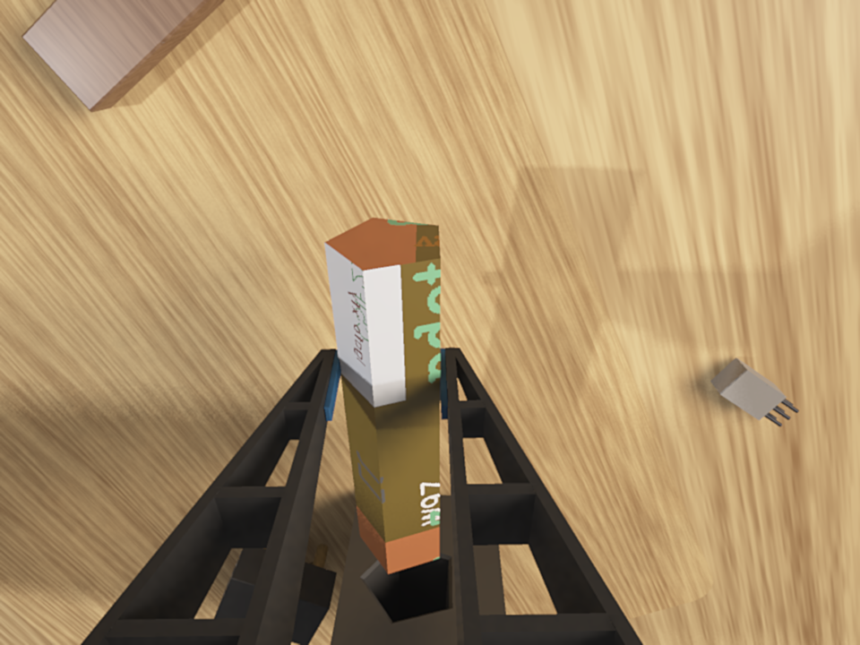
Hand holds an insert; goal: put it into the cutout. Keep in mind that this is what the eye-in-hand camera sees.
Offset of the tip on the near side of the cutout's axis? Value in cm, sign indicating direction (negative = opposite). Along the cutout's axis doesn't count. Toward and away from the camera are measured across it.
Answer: 0.3
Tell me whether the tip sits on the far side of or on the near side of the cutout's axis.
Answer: Near side
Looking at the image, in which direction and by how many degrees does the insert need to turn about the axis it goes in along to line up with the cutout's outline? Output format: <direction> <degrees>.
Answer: clockwise 2
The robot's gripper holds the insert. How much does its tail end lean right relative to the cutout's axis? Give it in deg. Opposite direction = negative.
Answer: -2
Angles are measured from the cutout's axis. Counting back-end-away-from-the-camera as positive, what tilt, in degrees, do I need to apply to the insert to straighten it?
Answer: 7 degrees
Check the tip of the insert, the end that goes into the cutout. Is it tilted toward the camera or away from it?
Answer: Away from it
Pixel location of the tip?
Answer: [403, 535]
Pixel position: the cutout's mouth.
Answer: [411, 579]
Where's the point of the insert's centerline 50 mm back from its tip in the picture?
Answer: [397, 411]
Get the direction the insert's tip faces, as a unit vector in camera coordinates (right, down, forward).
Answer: [0.01, 0.83, 0.56]
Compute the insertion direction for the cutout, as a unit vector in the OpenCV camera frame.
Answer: [-0.03, 0.89, 0.46]
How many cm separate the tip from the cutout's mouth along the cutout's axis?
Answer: 2.3 cm
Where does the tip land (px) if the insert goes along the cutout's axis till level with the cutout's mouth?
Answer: [402, 587]
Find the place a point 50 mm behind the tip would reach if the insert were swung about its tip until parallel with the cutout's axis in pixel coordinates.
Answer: [405, 397]
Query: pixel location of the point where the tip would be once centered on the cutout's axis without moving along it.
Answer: [412, 527]
